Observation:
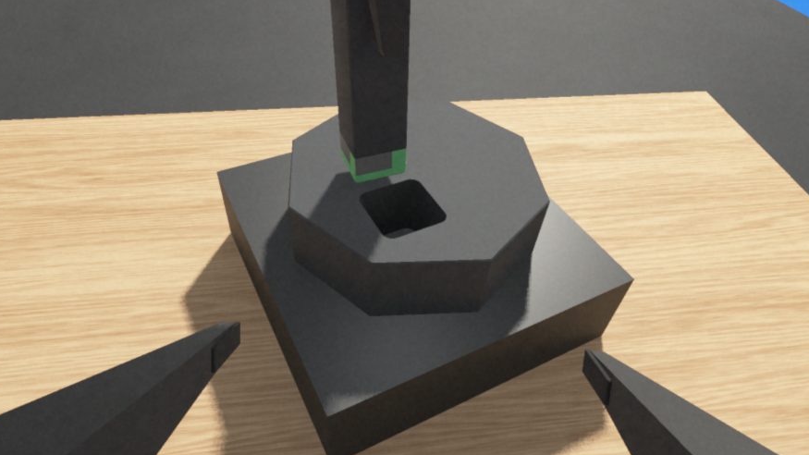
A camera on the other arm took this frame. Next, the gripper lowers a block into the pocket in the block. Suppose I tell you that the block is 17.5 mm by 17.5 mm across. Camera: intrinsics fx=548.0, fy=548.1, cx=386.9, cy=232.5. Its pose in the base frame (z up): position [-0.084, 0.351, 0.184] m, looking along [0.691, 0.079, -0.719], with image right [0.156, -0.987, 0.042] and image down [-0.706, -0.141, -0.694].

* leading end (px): (372, 164)
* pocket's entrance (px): (402, 207)
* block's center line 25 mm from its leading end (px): (371, 97)
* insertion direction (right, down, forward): [-0.04, 0.69, 0.72]
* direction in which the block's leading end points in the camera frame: [0.00, 0.72, 0.69]
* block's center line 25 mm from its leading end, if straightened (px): (374, 99)
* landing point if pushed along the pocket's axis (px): (372, 175)
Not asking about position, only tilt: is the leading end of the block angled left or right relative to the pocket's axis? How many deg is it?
right, 3°
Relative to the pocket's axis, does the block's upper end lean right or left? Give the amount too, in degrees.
left, 3°
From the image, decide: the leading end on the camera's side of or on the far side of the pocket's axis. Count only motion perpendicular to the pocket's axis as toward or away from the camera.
far side
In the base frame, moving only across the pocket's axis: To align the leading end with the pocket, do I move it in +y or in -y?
-y
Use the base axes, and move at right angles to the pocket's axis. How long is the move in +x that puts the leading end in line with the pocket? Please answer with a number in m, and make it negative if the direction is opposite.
-0.014
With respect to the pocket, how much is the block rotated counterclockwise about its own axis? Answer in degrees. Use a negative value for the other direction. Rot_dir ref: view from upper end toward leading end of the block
-7
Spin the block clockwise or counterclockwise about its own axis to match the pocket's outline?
counterclockwise
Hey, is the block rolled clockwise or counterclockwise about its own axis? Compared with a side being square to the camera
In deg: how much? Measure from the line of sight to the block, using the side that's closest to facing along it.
counterclockwise, 18°
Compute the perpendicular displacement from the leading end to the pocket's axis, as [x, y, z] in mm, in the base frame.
[-13.9, -12.2, 0.0]
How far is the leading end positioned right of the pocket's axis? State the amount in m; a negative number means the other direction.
-0.010
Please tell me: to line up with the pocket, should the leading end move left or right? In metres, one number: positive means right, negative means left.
+0.010
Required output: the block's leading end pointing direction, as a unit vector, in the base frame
[-0.04, -0.05, -1.00]
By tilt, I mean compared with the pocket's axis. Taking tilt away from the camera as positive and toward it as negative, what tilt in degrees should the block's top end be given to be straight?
-2°
